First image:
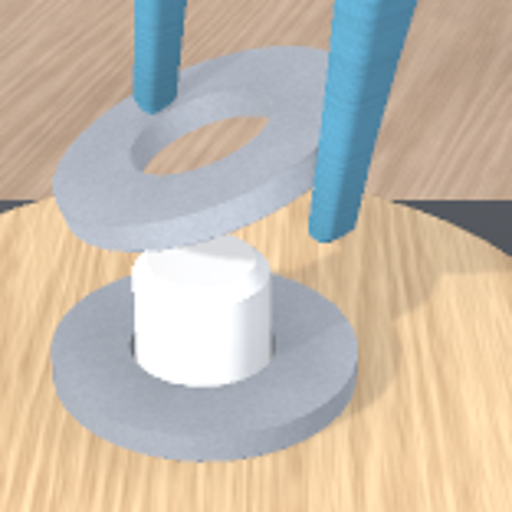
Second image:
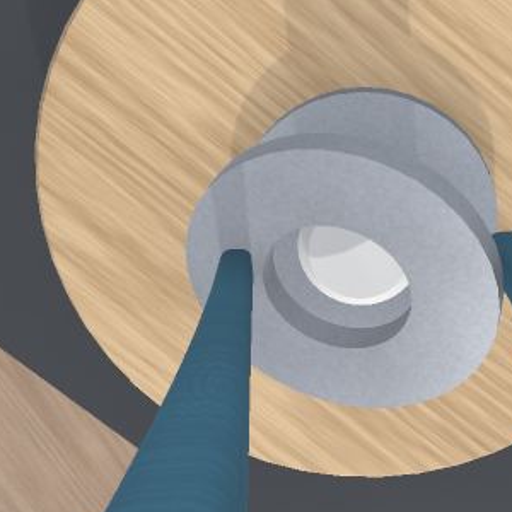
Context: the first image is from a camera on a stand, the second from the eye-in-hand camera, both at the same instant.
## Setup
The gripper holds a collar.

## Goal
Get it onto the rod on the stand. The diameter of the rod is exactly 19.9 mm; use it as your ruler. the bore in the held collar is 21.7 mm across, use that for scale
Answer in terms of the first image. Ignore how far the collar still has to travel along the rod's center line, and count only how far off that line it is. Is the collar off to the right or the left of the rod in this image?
The right
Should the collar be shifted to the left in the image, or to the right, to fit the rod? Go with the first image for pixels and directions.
It should be shifted to the left.
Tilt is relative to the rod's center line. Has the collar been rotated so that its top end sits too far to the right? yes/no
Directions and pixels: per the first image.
no
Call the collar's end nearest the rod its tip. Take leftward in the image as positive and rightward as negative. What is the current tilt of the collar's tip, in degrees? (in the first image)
-20°
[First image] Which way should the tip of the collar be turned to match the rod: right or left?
Left
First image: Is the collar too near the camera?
No
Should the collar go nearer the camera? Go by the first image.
Yes
